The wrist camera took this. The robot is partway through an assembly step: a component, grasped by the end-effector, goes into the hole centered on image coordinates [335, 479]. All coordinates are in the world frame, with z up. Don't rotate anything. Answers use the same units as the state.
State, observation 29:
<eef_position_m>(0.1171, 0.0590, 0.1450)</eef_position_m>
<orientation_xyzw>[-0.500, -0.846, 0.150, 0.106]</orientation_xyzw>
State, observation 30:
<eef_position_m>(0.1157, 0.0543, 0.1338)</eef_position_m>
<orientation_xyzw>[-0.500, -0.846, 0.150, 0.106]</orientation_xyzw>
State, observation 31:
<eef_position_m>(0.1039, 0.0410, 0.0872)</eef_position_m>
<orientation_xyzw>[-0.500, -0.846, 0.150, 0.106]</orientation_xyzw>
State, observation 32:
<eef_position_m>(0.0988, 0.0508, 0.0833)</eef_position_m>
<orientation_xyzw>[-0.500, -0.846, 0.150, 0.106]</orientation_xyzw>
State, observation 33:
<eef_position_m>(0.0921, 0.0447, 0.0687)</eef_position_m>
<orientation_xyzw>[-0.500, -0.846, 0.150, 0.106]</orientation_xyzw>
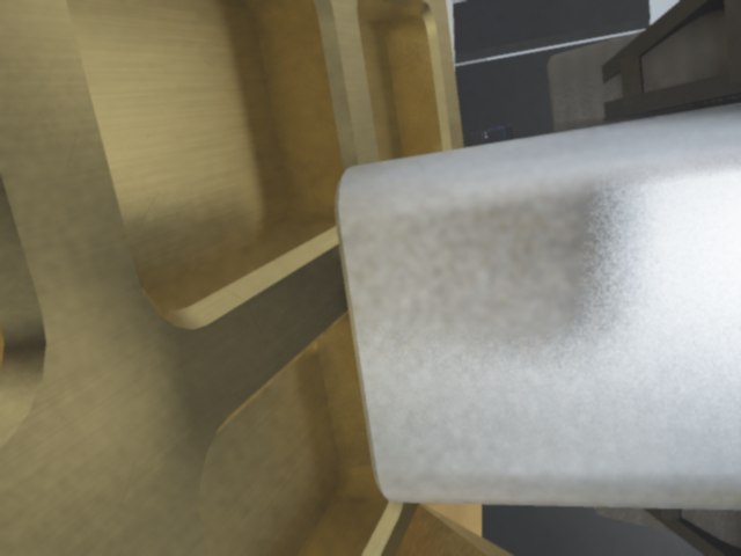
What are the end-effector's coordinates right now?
(0.0921, 0.0447, 0.0687)
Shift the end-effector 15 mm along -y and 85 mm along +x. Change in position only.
(0.0850, -0.0150, 0.0000)
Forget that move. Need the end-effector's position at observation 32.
(0.0988, 0.0508, 0.0833)
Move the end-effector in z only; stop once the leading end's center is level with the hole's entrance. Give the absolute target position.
(0.0921, 0.0447, 0.0550)
